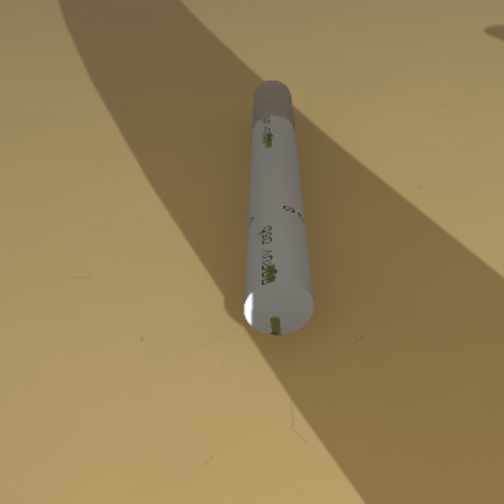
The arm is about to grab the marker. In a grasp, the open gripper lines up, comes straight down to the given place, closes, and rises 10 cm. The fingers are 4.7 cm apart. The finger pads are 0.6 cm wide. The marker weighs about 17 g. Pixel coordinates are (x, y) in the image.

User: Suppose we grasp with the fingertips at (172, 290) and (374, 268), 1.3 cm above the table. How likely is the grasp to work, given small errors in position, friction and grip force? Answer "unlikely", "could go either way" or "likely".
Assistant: could go either way
